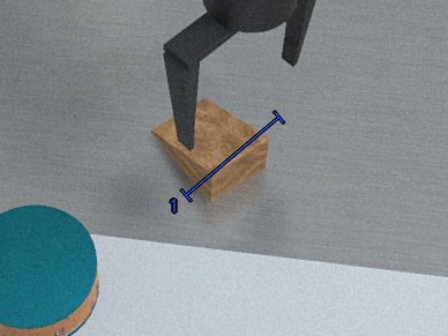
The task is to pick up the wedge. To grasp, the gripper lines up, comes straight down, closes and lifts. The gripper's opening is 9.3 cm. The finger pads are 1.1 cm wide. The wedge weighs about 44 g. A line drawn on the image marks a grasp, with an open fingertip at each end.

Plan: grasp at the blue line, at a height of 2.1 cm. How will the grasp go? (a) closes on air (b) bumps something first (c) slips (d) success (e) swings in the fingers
d
